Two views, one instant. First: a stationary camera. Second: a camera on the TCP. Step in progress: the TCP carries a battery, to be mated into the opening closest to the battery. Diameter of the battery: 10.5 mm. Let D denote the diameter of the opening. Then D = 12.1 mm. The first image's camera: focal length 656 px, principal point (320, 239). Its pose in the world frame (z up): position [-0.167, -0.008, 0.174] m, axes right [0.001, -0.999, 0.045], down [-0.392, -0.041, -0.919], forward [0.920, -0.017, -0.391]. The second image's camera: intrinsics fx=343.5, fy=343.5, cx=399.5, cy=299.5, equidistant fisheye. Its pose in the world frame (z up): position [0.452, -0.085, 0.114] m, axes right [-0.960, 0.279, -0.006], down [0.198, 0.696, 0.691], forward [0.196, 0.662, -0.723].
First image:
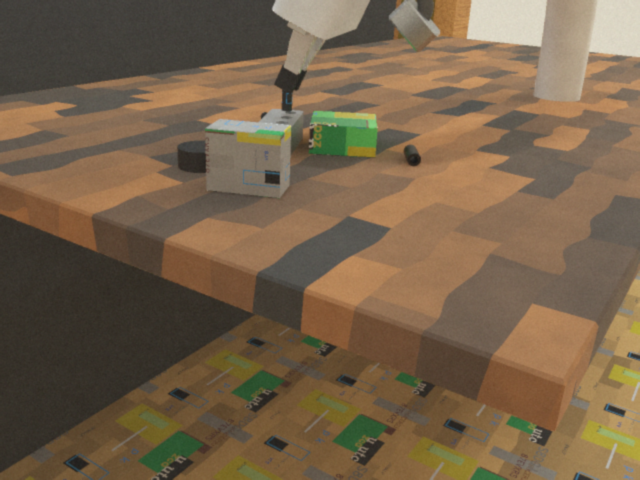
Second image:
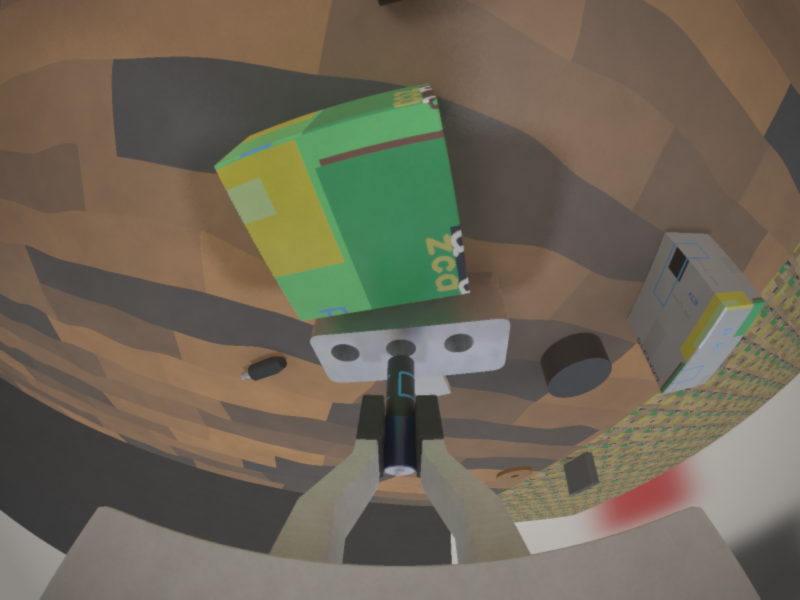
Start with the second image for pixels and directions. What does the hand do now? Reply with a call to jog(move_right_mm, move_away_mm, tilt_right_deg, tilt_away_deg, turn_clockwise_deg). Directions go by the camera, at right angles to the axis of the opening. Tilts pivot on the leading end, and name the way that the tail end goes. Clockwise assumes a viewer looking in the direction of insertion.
jog(0.0, 0.1, 0, 0, 0)
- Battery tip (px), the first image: (286, 110)
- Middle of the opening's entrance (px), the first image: (286, 117)
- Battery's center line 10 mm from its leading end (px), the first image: (287, 100)
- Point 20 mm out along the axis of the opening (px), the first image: (286, 97)
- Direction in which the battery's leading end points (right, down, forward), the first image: [-0.05, 0.92, 0.39]
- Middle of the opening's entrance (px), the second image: (401, 348)
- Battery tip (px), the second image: (400, 362)
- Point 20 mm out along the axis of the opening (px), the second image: (400, 391)
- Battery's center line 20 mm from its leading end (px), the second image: (400, 407)
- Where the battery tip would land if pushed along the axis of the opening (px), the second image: (401, 348)
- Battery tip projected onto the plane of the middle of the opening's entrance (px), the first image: (286, 117)
